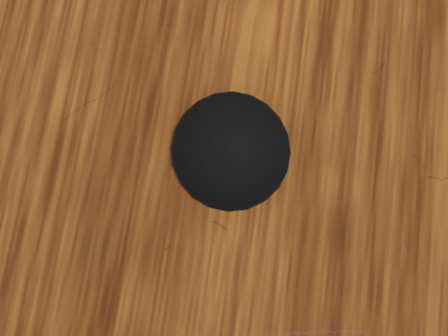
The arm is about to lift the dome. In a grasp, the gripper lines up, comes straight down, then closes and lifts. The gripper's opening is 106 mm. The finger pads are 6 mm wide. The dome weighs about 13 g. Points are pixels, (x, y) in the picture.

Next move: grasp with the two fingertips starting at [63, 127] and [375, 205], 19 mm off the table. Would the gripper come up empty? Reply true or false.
true
